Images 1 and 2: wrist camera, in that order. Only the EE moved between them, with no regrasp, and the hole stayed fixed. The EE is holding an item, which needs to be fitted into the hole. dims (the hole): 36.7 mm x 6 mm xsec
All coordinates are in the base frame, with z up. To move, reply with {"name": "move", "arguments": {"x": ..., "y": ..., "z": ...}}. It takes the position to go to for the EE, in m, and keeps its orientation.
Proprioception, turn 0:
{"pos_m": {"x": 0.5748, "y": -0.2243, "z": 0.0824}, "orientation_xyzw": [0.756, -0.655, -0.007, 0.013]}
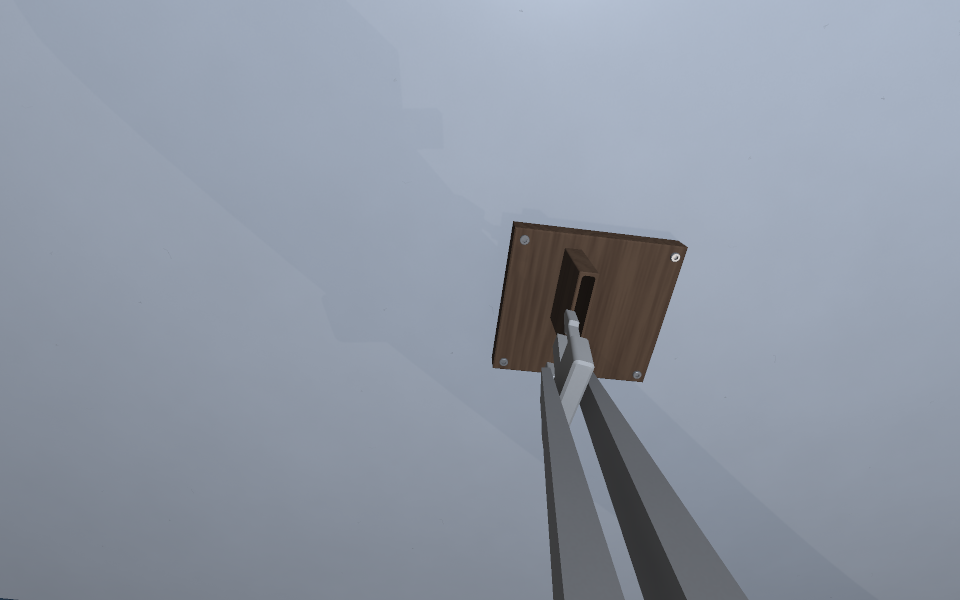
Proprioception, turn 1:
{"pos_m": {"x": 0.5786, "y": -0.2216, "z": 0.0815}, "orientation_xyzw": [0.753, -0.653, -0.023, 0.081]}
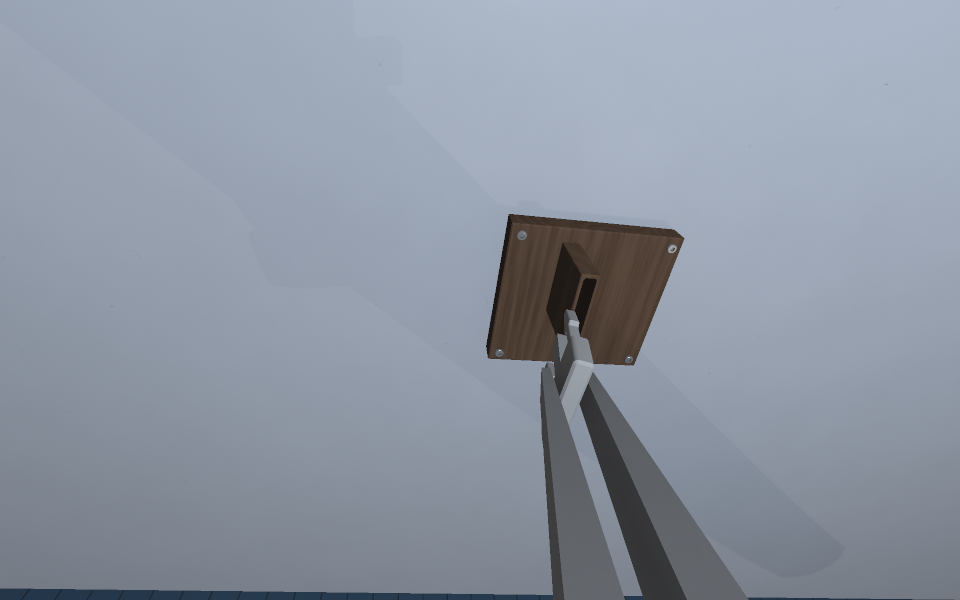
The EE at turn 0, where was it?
{"x": 0.5748, "y": -0.2243, "z": 0.0824}
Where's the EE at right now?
{"x": 0.5786, "y": -0.2216, "z": 0.0815}
